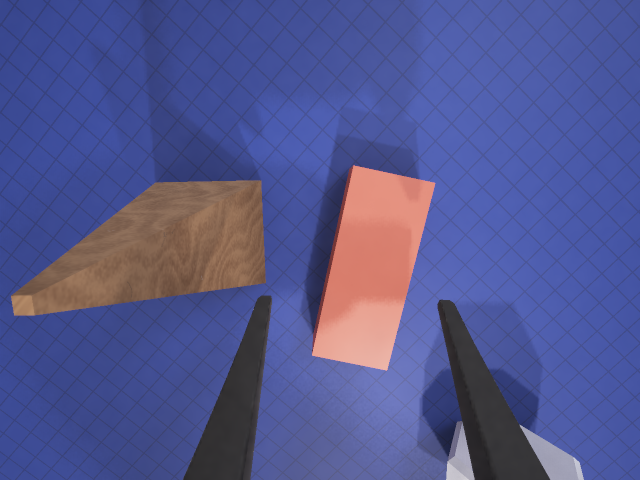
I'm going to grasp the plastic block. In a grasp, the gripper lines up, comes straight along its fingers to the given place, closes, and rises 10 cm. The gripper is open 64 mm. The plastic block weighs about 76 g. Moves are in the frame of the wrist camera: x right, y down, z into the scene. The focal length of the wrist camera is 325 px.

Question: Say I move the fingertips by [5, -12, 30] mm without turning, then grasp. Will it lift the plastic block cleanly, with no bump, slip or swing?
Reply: Yes.
